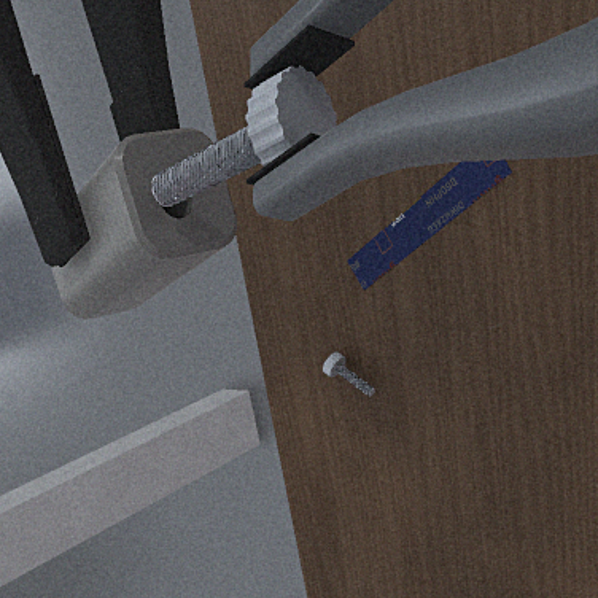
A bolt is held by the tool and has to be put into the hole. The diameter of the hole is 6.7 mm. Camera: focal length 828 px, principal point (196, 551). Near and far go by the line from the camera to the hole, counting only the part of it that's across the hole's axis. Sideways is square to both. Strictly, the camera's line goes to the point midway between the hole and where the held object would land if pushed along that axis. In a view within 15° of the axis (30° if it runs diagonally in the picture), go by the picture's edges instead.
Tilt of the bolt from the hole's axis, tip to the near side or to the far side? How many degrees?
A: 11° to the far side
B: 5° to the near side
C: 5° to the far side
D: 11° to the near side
D
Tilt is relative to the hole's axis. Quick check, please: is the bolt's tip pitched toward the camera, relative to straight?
Yes
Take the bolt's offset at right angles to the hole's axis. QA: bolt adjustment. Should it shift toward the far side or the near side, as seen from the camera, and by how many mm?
Far side, 2.7 mm
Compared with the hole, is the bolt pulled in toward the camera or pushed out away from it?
Pulled in
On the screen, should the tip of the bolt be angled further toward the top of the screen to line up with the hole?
No
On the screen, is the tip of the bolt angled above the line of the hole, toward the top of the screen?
Yes
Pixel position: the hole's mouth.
(176, 200)
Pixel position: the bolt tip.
(163, 190)
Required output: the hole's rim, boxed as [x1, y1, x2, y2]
[159, 181, 192, 218]
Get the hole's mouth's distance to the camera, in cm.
16.5 cm
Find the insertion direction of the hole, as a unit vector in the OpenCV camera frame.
[-0.45, 0.00, 0.90]
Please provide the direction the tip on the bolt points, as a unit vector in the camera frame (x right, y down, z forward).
[-0.67, 0.00, 0.74]
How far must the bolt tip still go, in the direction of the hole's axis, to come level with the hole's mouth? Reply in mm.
2.6 mm
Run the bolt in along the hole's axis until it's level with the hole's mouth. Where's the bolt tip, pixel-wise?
(157, 196)
